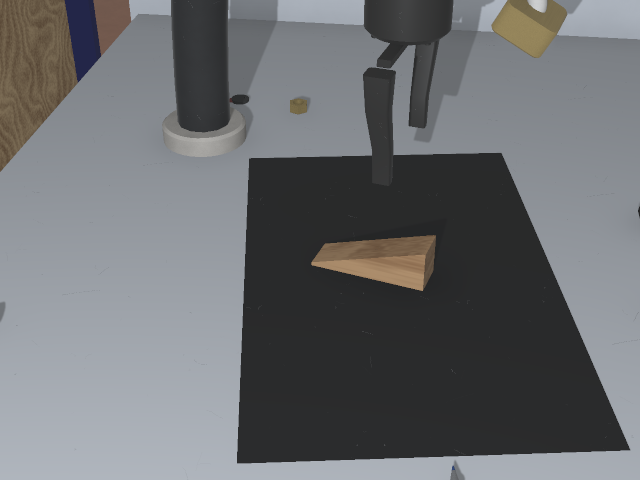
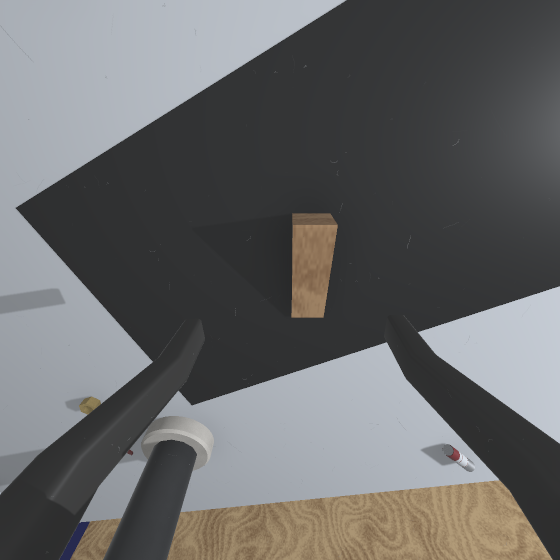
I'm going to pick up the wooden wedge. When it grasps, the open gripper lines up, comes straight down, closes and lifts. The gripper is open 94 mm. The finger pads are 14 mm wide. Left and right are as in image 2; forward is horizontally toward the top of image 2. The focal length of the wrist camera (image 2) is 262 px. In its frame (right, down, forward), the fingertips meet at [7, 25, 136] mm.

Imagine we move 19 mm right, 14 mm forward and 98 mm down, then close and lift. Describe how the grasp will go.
It's held firmly, and lifts cleanly.

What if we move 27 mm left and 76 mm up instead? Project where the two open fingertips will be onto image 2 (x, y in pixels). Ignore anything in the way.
[21, 504] and [379, 509]

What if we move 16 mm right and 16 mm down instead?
[238, 313] and [404, 310]
